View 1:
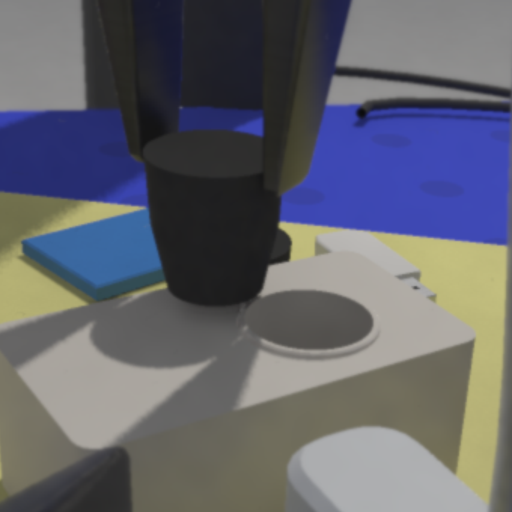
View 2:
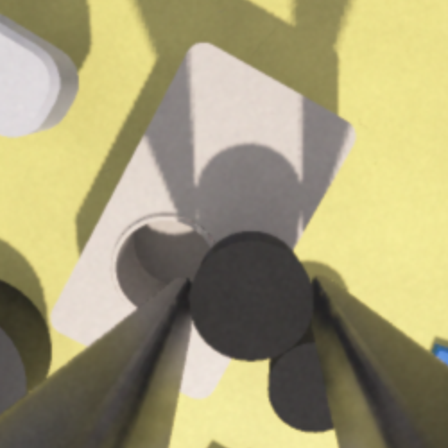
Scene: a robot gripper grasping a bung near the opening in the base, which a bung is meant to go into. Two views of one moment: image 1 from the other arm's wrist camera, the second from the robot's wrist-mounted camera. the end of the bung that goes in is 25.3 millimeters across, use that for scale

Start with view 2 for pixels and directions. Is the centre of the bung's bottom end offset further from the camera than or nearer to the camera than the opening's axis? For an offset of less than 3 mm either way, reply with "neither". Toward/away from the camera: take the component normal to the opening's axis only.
Nearer
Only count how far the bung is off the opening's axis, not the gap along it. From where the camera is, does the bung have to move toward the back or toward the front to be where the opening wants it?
back
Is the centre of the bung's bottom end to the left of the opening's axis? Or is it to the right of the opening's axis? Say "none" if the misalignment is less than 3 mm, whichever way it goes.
Right
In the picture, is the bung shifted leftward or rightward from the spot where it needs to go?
It's shifted rightward.
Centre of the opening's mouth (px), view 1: (309, 318)
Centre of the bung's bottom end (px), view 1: (215, 284)
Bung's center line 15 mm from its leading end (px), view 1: (215, 216)
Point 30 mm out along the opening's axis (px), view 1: (318, 175)
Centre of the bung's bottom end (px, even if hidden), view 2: (249, 268)
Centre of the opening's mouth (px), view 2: (165, 269)
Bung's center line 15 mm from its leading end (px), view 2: (250, 284)
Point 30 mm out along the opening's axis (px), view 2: (149, 307)
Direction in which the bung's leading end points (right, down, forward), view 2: [-0.05, -0.15, 0.99]
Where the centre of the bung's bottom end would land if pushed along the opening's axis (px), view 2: (249, 266)
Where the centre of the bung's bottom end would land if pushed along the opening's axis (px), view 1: (215, 291)
